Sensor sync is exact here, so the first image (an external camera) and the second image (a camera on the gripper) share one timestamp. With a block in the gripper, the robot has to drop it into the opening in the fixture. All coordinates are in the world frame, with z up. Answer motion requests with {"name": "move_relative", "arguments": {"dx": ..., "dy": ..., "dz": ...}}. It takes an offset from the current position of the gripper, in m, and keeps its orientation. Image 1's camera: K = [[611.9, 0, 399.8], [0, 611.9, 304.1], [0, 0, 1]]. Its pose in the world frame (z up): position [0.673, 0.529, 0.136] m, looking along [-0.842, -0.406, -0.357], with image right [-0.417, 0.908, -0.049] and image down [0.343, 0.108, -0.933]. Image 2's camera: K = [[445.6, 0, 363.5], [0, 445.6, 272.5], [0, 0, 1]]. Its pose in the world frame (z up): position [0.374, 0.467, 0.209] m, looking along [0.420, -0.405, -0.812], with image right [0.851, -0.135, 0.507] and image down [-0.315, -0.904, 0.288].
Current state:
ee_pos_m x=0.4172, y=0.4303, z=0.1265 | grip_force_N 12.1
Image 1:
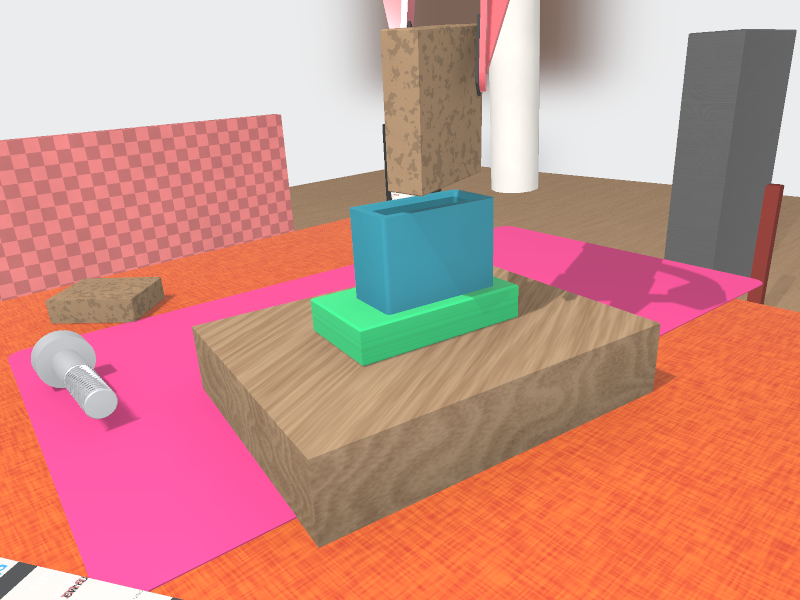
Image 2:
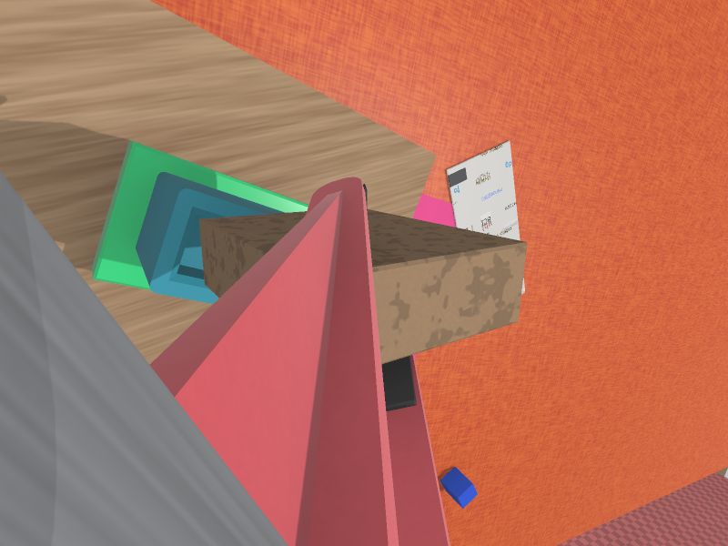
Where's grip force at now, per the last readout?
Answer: 12.1 N
